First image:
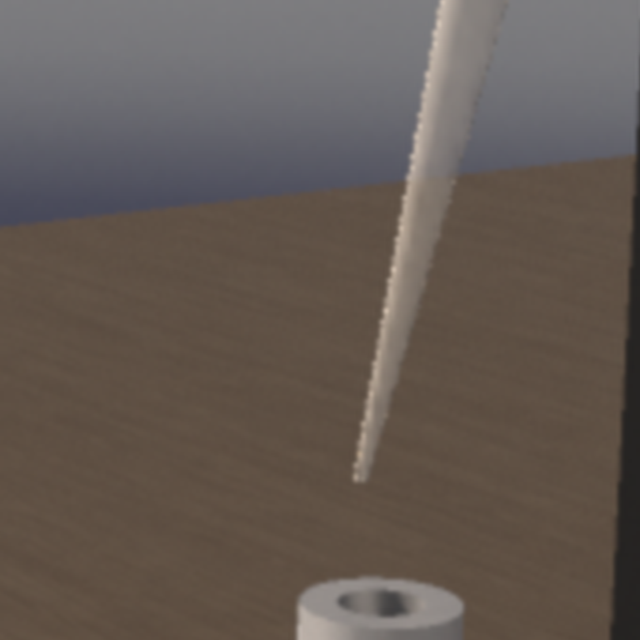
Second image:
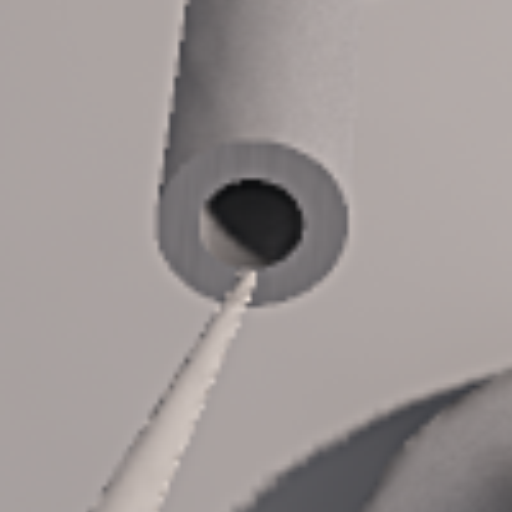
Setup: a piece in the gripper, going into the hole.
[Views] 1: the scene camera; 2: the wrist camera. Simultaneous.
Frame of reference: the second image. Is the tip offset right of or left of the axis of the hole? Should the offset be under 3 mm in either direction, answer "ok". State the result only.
ok

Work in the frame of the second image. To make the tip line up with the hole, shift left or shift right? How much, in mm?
0 mm

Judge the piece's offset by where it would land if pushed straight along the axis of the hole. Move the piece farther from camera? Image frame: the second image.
Yes

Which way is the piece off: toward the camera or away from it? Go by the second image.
Toward the camera, 3 mm.

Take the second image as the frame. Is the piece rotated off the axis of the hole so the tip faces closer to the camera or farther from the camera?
closer

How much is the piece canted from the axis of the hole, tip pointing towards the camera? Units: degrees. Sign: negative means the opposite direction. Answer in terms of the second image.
2

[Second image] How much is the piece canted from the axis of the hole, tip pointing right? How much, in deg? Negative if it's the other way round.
13

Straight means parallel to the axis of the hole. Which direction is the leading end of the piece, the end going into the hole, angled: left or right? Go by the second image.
right
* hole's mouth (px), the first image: (381, 603)
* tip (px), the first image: (360, 479)
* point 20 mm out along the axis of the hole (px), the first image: (389, 392)
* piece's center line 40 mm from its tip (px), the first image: (459, 64)
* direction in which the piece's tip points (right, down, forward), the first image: [-0.17, 0.91, 0.37]
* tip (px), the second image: (248, 276)
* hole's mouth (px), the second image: (251, 225)
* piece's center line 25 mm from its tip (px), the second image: (148, 467)
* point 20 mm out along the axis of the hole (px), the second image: (237, 365)
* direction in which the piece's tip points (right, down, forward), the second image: [0.40, -0.65, 0.65]
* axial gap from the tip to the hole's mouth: 12 mm
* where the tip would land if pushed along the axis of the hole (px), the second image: (256, 192)
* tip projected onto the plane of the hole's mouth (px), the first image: (356, 608)

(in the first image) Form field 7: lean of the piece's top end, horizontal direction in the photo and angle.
Right, 10°

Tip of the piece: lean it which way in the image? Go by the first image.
Right
